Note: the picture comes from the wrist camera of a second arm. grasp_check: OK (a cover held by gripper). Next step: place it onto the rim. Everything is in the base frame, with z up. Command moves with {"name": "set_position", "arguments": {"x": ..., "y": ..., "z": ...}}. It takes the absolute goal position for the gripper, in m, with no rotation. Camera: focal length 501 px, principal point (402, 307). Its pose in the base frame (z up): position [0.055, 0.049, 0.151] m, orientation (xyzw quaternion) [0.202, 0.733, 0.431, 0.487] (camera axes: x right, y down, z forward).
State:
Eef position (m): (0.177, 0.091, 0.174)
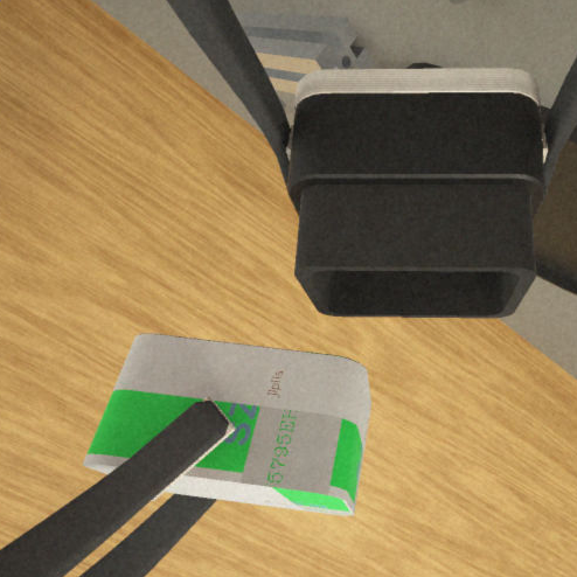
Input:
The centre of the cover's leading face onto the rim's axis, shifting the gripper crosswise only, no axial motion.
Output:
{"name": "set_position", "arguments": {"x": 0.146, "y": 0.109, "z": 0.152}}
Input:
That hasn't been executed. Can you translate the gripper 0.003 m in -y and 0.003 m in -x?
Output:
{"name": "set_position", "arguments": {"x": 0.174, "y": 0.088, "z": 0.174}}
